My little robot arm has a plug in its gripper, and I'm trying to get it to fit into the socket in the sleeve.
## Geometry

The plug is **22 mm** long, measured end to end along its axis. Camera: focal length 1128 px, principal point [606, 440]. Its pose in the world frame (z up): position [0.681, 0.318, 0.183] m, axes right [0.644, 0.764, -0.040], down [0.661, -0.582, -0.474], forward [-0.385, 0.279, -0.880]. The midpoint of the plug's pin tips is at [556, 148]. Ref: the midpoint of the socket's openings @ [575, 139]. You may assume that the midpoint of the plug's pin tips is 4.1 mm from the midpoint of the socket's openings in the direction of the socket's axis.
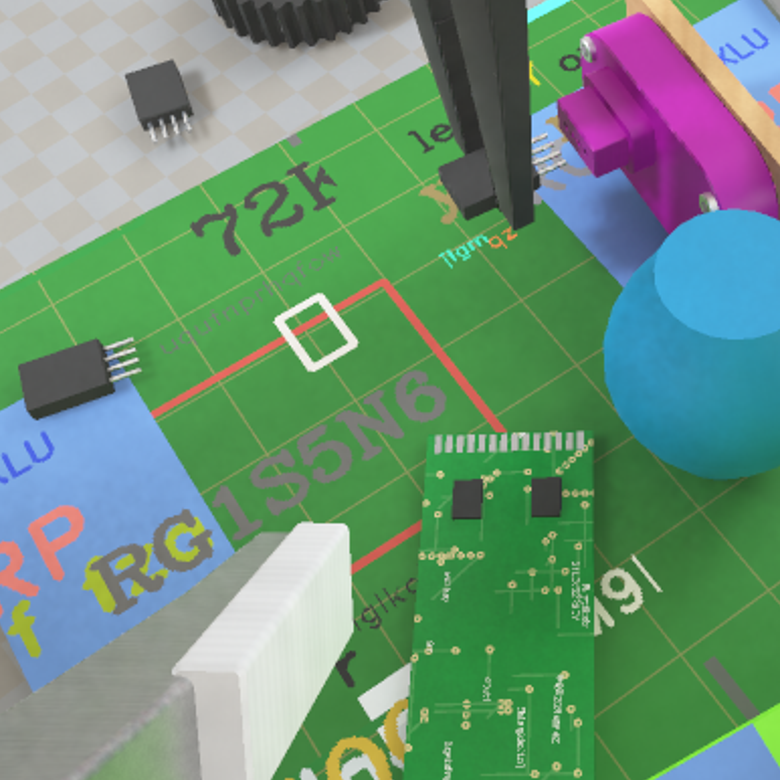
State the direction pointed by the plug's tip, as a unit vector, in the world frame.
[0.20, 0.98, 0.00]
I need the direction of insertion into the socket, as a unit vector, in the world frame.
[0.20, 0.98, 0.00]
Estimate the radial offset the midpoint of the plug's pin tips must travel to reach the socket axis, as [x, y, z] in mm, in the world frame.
[-0.1, 0.0, 0.0]
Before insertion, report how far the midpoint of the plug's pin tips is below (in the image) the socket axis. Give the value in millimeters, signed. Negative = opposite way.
+0.1
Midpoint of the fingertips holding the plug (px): [494, 184]
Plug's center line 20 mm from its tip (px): [459, 190]
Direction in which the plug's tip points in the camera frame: [0.88, -0.44, 0.20]
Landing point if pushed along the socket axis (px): [575, 139]
